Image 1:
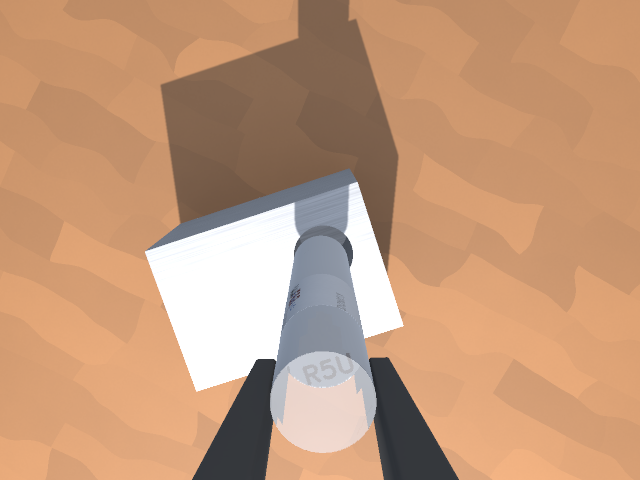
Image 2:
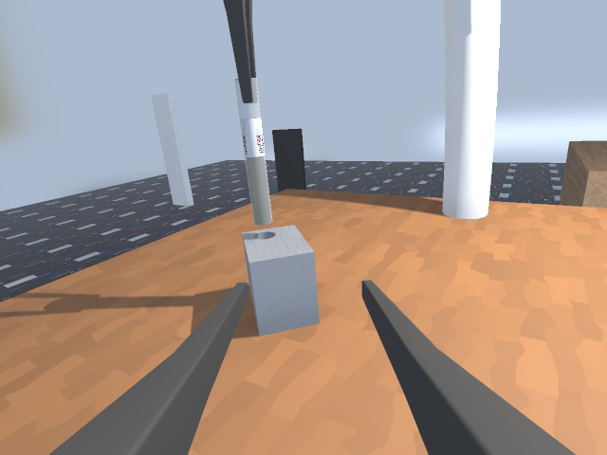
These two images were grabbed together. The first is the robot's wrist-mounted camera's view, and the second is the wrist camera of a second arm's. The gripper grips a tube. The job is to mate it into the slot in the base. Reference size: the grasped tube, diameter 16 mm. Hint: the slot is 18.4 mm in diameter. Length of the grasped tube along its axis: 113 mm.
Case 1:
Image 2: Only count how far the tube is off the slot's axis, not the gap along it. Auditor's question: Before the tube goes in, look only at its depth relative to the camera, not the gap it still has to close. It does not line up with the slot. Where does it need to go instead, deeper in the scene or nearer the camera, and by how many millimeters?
Deeper in the scene, 0.8 mm
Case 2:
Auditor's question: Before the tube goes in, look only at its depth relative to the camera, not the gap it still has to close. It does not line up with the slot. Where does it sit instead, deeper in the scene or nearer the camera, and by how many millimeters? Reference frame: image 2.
Nearer the camera, 0.8 mm
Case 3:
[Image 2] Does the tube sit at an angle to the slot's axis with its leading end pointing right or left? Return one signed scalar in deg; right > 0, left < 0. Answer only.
0.1
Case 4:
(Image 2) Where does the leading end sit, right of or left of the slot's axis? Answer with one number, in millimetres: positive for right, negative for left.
-0.2
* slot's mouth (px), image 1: (323, 254)
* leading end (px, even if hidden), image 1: (320, 261)
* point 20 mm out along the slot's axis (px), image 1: (323, 267)
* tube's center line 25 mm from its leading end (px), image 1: (321, 279)
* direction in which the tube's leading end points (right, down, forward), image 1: [0.00, -0.16, 0.99]
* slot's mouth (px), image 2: (264, 235)
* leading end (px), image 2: (263, 223)
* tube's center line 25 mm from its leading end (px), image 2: (259, 194)
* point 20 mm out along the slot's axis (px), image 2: (262, 213)
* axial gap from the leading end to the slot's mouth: 11.2 mm
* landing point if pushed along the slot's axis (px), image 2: (264, 235)
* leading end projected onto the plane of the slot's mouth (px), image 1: (320, 254)
